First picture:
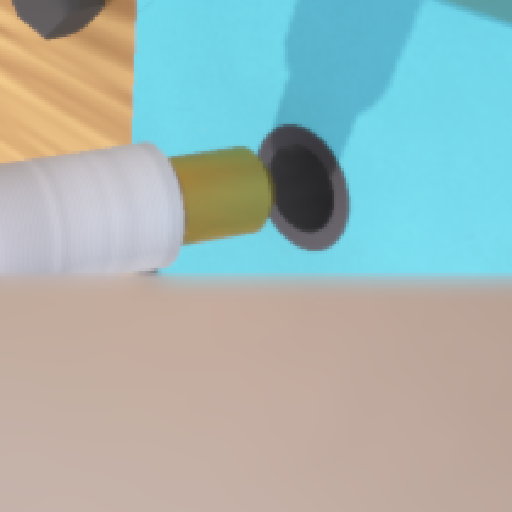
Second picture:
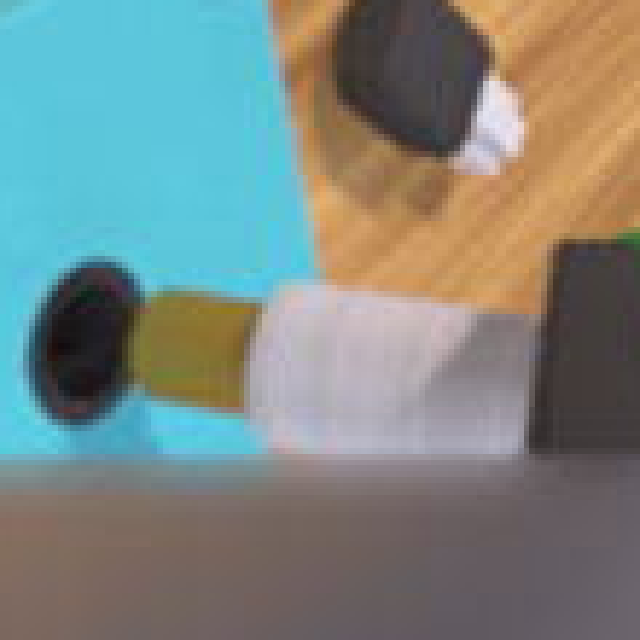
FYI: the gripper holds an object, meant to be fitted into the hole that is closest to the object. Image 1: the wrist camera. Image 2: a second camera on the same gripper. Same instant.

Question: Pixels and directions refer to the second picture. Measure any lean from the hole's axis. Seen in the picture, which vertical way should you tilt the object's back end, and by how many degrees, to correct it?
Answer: Down, 4.8°
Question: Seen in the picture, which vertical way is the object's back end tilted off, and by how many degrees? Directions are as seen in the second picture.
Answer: Up, 4.8°
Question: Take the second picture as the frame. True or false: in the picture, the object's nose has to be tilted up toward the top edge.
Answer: True
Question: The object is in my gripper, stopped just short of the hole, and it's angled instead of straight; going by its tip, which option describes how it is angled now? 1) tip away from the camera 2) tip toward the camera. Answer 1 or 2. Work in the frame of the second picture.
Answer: 2
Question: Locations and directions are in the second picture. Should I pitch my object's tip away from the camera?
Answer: Yes.
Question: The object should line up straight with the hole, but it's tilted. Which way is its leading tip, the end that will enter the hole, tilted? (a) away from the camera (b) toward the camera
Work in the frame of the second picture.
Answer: b
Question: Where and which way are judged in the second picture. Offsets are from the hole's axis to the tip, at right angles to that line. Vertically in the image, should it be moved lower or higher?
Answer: Lower
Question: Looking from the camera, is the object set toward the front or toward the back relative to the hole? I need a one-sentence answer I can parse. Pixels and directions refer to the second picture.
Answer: It is set toward the back.
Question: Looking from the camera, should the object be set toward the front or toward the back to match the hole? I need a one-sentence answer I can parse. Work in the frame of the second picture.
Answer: It should be set toward the front.
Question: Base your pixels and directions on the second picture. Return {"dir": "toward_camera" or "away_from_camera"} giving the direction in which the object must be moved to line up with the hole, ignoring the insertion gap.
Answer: {"dir": "toward_camera"}
